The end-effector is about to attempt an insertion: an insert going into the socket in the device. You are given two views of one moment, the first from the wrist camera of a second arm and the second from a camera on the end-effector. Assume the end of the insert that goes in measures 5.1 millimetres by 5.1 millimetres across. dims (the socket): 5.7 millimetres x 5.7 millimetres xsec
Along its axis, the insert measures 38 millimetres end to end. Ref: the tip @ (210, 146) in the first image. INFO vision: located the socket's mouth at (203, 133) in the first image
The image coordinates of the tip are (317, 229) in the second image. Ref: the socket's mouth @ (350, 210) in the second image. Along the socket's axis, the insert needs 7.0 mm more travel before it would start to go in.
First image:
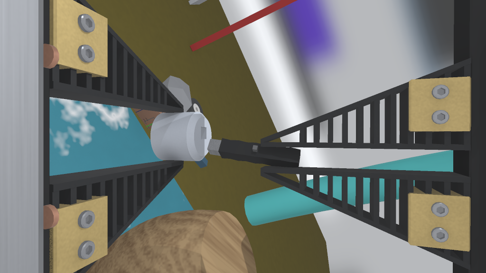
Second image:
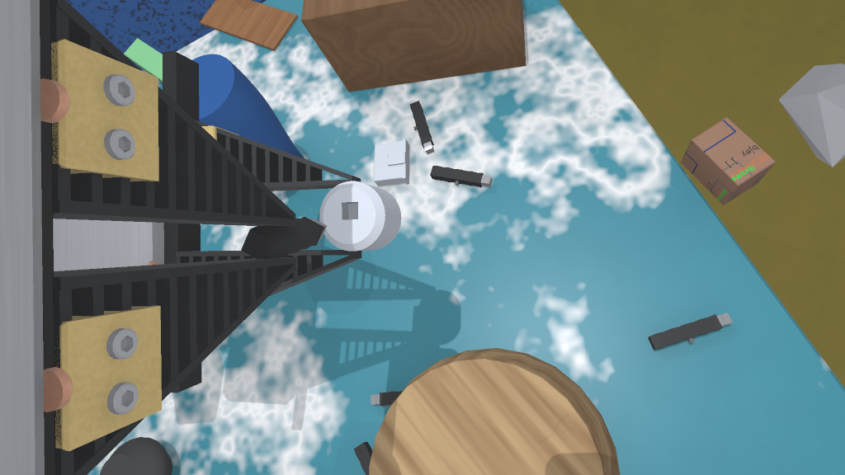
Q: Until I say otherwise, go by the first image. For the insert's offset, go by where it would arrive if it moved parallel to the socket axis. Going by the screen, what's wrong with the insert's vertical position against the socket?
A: It's low
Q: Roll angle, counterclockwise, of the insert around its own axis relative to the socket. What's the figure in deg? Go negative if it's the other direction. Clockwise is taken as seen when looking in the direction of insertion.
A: -29
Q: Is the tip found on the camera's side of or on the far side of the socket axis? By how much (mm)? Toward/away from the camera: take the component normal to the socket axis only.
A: 8 mm to the camera's side
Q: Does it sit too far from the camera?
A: No.
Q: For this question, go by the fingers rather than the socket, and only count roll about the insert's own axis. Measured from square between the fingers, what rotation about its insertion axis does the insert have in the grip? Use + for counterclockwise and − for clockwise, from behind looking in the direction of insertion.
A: -29°
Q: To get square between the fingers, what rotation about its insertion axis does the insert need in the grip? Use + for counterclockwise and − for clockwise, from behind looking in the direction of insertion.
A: 29°
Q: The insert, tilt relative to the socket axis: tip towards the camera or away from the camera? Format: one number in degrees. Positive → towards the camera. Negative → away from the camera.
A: 4
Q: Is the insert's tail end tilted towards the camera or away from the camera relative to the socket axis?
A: Away
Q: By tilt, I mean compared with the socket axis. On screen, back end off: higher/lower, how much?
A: Lower, 7°
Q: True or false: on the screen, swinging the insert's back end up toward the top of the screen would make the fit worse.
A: False
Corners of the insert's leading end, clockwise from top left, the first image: (210, 138), (213, 144), (209, 154), (206, 149)
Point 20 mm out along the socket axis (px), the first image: (244, 132)
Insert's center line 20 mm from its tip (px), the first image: (255, 153)
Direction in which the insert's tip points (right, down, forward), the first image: [-0.96, -0.13, 0.23]
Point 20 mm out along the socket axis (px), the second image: (322, 206)
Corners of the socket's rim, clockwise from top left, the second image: (341, 202), (358, 201), (358, 219), (341, 219)
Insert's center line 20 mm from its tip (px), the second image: (289, 236)
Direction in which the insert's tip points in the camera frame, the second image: [0.17, -0.12, 0.98]
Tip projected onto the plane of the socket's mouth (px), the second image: (326, 229)
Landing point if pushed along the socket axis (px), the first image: (195, 146)
